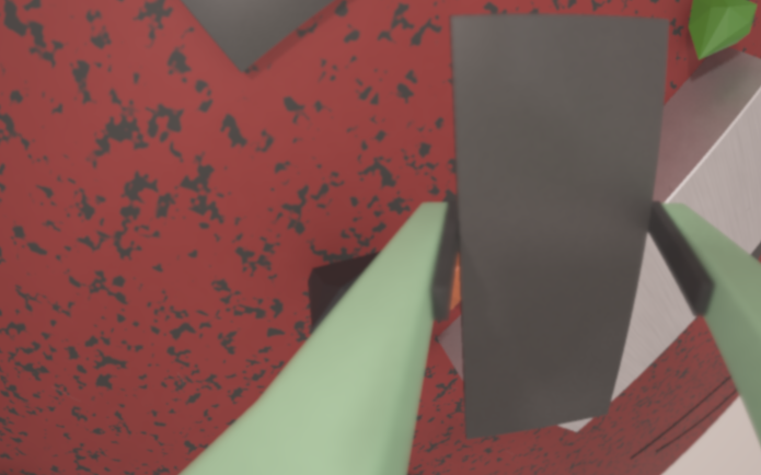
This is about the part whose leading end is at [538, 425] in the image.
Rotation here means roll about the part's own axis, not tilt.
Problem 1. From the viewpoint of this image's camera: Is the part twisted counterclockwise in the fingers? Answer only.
yes

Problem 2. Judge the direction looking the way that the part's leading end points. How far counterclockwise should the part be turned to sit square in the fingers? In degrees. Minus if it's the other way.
-12

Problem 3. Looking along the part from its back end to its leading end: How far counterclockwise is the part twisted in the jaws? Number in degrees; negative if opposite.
12

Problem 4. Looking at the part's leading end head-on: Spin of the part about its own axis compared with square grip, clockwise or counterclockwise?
clockwise
